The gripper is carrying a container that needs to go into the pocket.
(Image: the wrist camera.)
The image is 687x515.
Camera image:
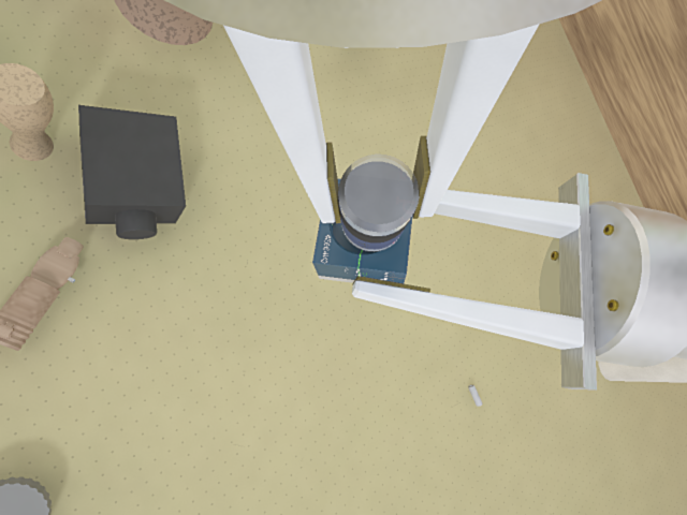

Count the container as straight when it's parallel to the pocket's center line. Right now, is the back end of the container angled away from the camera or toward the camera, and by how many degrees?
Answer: Toward the camera, 10 degrees
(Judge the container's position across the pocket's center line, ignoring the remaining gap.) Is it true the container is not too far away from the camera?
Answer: Yes
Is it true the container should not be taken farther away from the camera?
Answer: No
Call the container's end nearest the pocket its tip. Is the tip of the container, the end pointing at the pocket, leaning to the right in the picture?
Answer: No
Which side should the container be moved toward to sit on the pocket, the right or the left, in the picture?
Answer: left
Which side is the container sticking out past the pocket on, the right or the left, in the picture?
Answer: right
